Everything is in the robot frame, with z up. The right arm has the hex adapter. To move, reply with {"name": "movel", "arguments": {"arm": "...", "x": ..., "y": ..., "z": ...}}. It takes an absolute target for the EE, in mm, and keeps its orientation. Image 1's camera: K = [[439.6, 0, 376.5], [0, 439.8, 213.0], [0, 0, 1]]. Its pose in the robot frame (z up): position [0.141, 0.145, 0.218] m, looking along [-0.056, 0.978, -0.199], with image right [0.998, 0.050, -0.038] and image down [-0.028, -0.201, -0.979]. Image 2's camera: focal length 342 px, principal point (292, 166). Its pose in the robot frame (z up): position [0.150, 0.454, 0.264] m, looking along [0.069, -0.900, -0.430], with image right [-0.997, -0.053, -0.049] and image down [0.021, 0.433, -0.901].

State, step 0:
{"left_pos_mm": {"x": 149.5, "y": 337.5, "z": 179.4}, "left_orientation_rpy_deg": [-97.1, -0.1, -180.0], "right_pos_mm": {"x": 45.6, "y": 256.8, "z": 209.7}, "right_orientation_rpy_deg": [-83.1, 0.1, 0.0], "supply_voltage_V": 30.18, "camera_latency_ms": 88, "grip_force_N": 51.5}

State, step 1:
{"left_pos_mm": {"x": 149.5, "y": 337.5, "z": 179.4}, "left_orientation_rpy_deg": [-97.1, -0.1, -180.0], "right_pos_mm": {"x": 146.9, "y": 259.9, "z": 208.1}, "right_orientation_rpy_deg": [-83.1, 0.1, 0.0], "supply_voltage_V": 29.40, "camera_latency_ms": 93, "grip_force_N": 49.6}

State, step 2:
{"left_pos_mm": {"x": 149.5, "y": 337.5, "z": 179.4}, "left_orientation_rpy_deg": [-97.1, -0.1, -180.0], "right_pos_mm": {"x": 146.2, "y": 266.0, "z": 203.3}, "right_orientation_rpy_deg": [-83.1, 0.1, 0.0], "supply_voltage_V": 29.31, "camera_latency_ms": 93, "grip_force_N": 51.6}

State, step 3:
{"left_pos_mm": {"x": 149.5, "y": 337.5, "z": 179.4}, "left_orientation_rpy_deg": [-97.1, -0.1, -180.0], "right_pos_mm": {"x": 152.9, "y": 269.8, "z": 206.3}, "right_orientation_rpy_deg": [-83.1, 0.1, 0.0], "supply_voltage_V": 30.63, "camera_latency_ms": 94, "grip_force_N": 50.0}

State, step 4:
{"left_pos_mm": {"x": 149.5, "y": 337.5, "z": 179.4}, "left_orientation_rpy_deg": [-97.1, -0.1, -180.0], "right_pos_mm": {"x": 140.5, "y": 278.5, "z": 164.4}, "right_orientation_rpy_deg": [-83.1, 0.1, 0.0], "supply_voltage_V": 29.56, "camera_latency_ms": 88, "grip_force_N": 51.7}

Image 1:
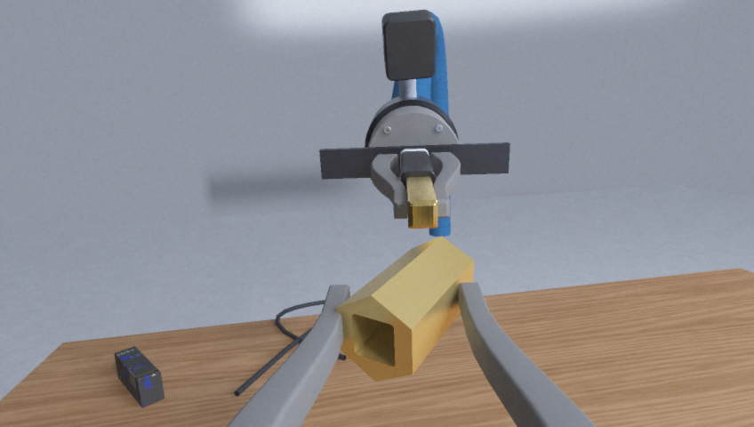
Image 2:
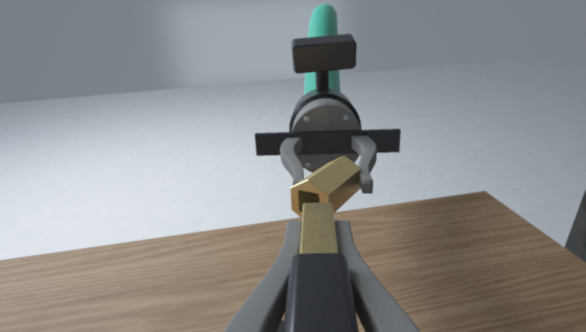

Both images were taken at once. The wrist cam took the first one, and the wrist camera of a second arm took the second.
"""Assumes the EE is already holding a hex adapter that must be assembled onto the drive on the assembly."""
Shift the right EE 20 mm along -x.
{"name": "movel", "arguments": {"arm": "right", "x": 120.5, "y": 278.5, "z": 164.4}}
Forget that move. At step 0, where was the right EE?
{"x": 45.6, "y": 256.8, "z": 209.7}
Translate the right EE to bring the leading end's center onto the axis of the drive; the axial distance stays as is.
{"name": "movel", "arguments": {"arm": "right", "x": 135.7, "y": 277.3, "z": 174.0}}
